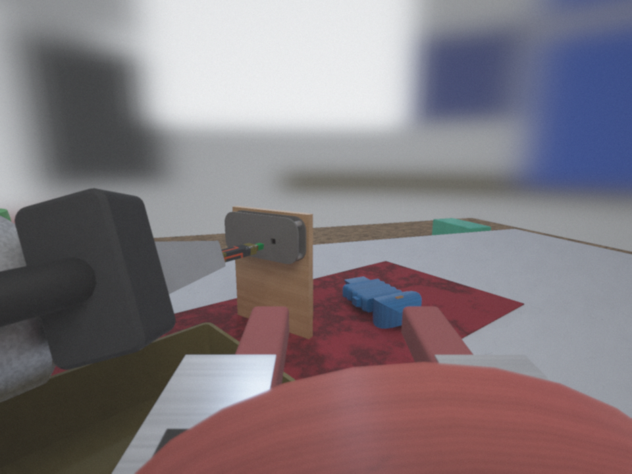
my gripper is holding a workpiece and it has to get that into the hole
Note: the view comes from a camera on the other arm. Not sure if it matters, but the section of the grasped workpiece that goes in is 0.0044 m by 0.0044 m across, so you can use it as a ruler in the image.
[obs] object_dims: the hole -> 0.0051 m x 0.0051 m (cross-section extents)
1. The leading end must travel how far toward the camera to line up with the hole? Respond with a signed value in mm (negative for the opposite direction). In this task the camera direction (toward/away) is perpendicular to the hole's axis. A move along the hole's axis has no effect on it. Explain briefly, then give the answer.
Leading end at (261, 245), hole at (273, 241)
Gap along the axis ≈ 10.2 mm
Pushed straight in, it lands at (270, 243)
Its miss has a component of 3.4 px away from the camera
Scale that way ≈ 0.89 px/mm
Offset = 3.4 / 0.89 = 3.8 mm
Final answer: 3.8
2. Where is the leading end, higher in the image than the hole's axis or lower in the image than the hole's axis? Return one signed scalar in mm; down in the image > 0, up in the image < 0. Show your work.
Leading end at (261, 245), hole at (273, 241)
Gap along the axis ≈ 10.2 mm
Pushed straight in, it lands at (270, 243)
Its miss has a component of 1.0 px down in the image
Scale that way ≈ 1.2 px/mm
Offset = 1.0 / 1.2 = 0.8 mm
Final answer: 0.8
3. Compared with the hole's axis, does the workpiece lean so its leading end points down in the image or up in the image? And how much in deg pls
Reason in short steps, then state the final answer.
Leading end at (261, 245)
30 mm back along its center line: (234, 253)
If it were straight, that would be at (234, 254)
The difference has a component of 1.1 px up in the image
At about 1.35 px/mm, that's 1.1 / 1.35 = 0.8 mm
Its tail end leans asin(0.8 / 30) = 2° that way, so its leading end points down in the image
Final answer: down, 2°
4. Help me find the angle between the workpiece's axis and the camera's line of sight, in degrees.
43°
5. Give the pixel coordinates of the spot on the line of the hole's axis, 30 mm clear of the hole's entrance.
(247, 249)
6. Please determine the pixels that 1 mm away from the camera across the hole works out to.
0.9
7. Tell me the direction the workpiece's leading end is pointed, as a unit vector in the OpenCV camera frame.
[0.53, -0.15, 0.83]
